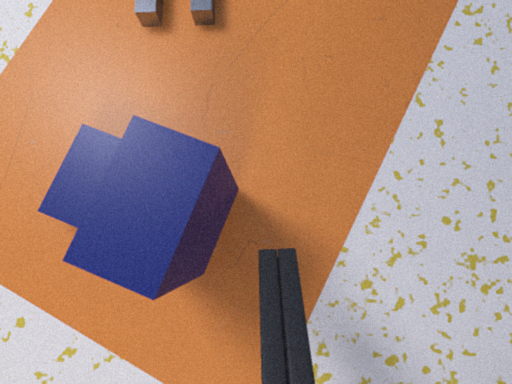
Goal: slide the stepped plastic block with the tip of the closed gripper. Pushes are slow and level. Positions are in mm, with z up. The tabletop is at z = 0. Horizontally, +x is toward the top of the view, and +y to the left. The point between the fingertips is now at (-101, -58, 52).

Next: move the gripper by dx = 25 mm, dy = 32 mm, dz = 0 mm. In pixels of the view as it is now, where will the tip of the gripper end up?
(188, 194)

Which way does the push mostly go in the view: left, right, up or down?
left

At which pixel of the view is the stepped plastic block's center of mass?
(156, 205)

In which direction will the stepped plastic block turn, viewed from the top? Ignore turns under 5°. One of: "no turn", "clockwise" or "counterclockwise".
counterclockwise

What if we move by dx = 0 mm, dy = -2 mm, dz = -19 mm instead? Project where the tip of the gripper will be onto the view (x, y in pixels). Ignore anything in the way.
(280, 263)

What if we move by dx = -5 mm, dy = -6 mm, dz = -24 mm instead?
(289, 274)

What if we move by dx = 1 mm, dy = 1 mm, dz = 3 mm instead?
(274, 264)

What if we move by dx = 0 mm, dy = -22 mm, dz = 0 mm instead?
(342, 266)

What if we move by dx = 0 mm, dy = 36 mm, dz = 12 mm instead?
(159, 269)

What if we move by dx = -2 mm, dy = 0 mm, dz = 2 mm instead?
(277, 273)

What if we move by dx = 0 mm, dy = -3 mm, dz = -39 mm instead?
(279, 260)
